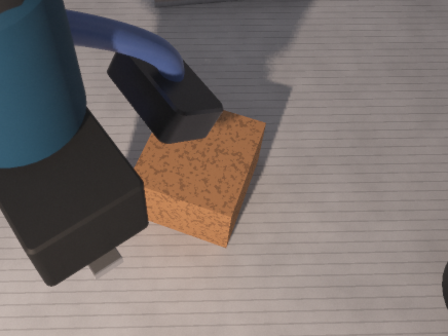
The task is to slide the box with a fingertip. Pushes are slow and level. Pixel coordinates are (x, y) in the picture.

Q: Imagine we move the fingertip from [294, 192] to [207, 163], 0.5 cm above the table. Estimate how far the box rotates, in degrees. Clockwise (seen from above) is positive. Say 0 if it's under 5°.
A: -32

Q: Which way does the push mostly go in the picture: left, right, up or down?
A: left
